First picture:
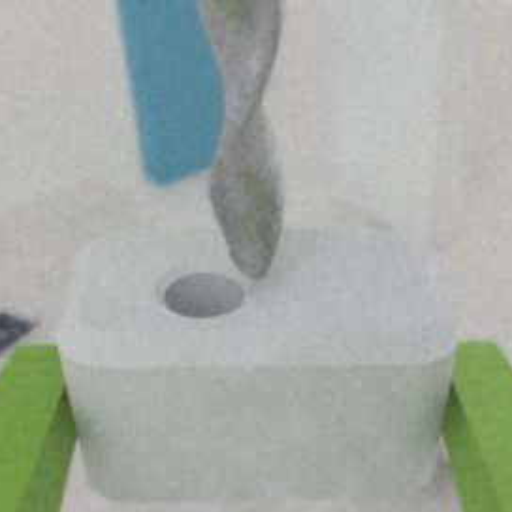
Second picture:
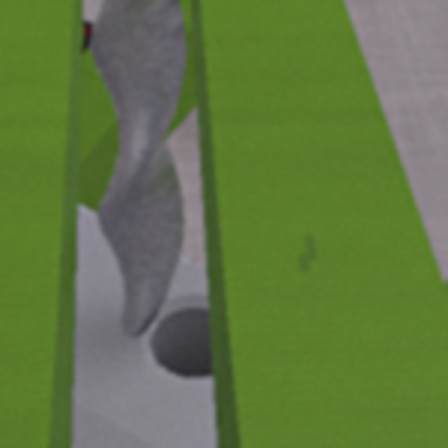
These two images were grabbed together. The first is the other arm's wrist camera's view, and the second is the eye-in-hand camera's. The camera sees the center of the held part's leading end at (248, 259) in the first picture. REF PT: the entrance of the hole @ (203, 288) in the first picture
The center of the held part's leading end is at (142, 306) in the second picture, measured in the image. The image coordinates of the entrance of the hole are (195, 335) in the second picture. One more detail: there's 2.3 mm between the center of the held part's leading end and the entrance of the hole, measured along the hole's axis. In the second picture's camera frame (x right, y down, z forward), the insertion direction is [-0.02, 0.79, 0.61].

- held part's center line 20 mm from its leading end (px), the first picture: (242, 48)
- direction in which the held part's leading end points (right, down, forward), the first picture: [-0.03, 0.70, 0.71]
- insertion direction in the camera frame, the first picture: [-0.03, 0.70, 0.71]
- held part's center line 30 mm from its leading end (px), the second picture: (137, 22)
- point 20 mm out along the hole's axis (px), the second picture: (196, 161)
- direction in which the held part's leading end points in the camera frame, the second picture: [-0.03, 0.80, 0.61]
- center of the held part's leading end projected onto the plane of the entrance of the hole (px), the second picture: (142, 325)
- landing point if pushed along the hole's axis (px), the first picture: (249, 279)

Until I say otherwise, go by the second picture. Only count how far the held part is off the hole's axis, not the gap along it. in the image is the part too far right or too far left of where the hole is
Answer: too far left

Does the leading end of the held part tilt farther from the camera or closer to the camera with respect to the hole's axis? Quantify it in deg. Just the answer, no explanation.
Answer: closer, 0.1°

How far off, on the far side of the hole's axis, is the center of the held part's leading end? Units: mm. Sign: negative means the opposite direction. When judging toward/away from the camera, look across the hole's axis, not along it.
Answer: 1.3

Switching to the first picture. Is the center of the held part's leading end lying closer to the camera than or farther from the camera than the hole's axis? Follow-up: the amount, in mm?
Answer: farther, 1.3 mm

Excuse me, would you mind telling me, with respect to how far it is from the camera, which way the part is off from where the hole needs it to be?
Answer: Too far from the camera
